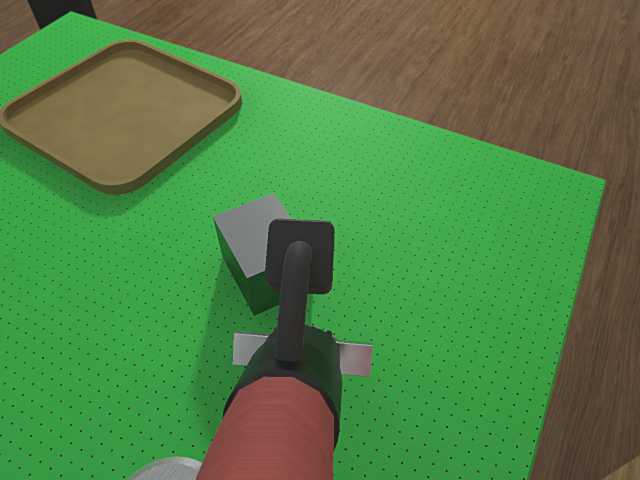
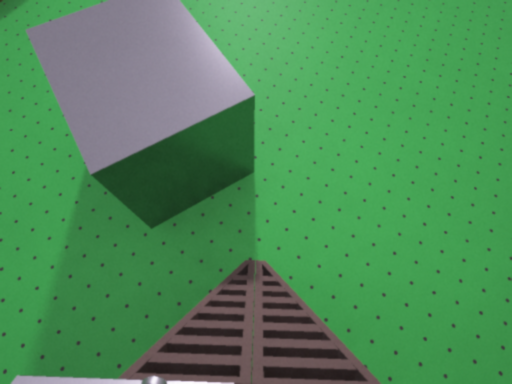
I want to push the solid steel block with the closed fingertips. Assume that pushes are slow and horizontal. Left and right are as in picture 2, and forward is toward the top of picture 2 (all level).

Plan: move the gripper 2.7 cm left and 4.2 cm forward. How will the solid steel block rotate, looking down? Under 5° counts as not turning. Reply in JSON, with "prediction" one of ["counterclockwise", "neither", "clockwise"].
{"prediction": "neither"}

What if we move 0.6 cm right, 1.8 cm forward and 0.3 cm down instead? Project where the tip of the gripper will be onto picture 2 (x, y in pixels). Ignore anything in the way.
(270, 224)
